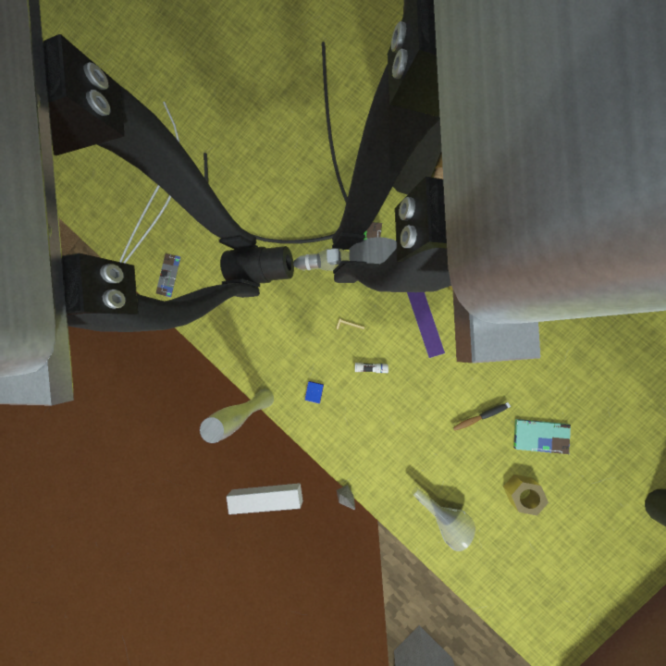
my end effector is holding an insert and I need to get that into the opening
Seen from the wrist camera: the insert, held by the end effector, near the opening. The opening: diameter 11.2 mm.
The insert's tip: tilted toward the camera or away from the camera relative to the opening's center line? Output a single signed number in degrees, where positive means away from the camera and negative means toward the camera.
2
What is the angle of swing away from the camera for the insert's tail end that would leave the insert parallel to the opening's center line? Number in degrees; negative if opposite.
2
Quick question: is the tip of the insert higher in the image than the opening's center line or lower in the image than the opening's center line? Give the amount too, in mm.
Lower, 1 mm
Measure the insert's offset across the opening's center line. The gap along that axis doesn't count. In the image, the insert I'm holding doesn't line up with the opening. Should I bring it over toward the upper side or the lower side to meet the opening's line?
upper
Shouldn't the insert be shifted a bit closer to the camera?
Yes
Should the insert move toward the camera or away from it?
toward
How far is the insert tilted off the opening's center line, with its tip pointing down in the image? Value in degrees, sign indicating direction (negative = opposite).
1
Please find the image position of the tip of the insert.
(294, 263)
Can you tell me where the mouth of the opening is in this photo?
(288, 262)
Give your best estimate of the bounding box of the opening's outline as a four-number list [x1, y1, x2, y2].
[285, 254, 291, 270]
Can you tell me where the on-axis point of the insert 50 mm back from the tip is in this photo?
(363, 255)
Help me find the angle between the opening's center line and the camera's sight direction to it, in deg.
71°
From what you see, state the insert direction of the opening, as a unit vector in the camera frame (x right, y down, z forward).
[-0.98, 0.04, 0.18]
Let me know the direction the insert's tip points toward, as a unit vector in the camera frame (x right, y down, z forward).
[-0.97, 0.05, 0.22]
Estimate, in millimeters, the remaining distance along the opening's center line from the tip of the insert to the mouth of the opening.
3 mm
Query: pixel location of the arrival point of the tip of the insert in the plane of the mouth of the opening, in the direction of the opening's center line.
(291, 264)
